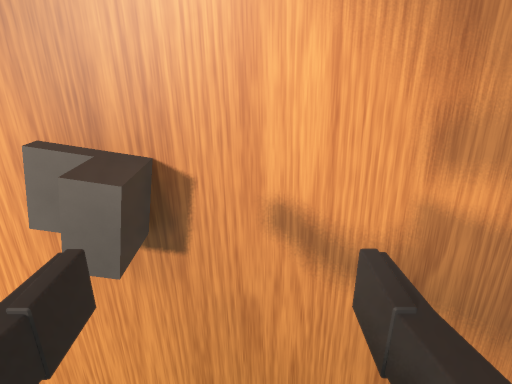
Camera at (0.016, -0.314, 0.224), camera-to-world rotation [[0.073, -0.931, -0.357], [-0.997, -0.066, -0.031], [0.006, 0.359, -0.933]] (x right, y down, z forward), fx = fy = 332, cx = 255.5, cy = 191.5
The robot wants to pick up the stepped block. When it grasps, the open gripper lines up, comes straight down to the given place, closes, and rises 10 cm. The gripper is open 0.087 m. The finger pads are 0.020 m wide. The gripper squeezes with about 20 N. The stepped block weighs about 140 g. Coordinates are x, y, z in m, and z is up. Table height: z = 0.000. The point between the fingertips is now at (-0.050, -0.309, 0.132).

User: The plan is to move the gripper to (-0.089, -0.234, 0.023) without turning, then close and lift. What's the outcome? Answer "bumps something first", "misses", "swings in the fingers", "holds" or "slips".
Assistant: holds
